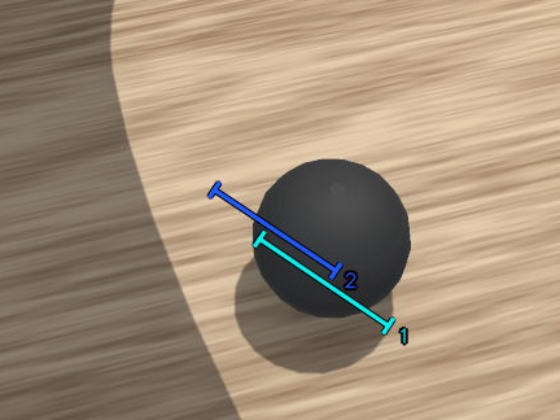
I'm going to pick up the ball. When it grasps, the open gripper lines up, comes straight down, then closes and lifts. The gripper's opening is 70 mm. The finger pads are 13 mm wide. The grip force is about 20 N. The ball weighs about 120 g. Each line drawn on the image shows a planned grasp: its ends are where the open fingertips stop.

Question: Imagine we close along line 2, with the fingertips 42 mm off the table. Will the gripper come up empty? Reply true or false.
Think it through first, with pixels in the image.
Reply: Open fingertips: (214, 189) and (335, 270)
Way in: a finger hits the ball at (349, 230).
Answer: true
